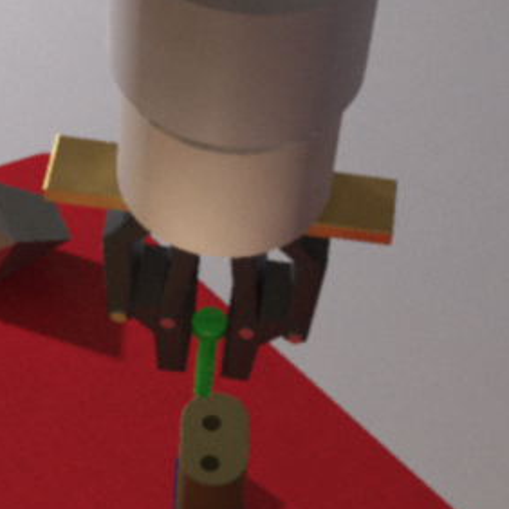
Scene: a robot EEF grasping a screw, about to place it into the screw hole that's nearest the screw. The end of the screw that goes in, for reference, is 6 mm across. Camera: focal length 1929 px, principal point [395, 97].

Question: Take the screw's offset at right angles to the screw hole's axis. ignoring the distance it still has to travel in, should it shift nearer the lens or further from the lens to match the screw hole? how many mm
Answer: nearer the lens, 2 mm
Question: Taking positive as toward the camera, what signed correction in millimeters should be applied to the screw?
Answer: +2 mm
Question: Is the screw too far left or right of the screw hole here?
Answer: left
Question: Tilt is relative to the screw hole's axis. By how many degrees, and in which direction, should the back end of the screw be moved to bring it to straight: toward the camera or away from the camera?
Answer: 2°, away from the camera
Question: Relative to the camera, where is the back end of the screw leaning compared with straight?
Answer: Toward the camera
